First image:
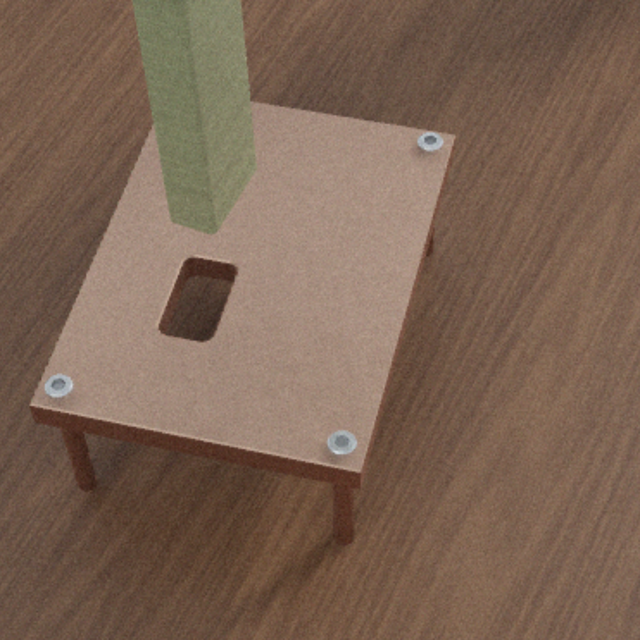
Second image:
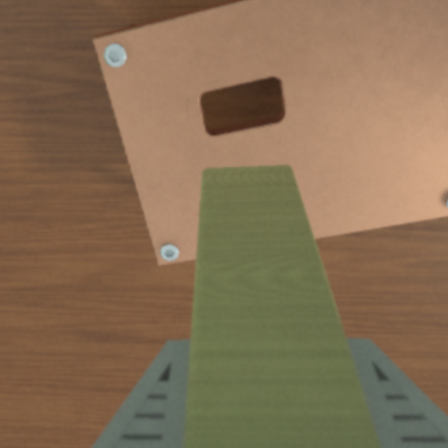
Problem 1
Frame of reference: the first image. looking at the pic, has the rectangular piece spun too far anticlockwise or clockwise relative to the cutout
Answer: clockwise
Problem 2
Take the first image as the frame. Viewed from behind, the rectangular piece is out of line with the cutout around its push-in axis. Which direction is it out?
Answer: Clockwise
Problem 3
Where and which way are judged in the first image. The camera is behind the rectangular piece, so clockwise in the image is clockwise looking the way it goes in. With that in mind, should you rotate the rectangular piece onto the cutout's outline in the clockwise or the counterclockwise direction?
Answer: Rotate it in the counterclockwise direction.
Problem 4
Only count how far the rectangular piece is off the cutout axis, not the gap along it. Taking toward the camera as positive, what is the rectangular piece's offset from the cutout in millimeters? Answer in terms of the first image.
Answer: 4.8 mm
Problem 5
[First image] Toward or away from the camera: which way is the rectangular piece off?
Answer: Toward the camera
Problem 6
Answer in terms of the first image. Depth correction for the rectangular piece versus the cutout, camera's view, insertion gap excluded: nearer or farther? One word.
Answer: farther
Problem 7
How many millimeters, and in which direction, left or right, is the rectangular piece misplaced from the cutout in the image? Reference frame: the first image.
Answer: 6.7 mm, right
